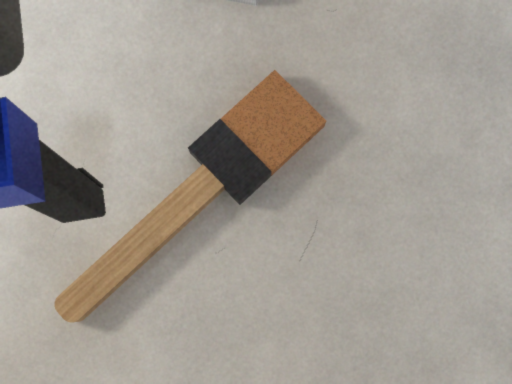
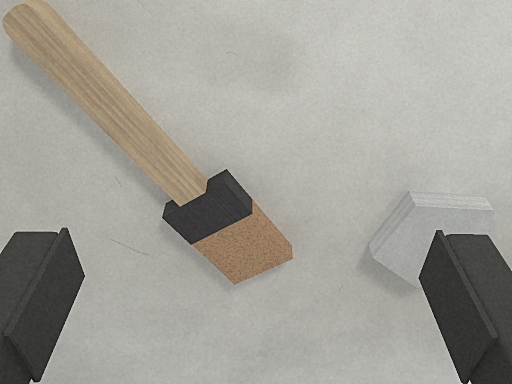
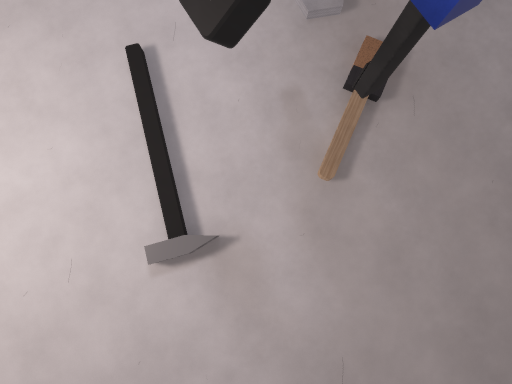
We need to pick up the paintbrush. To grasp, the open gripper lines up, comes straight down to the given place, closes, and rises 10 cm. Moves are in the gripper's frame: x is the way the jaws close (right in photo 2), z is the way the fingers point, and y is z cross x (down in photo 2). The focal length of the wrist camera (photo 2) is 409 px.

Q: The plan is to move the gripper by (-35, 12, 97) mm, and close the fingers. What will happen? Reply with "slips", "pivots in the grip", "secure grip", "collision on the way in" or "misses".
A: secure grip
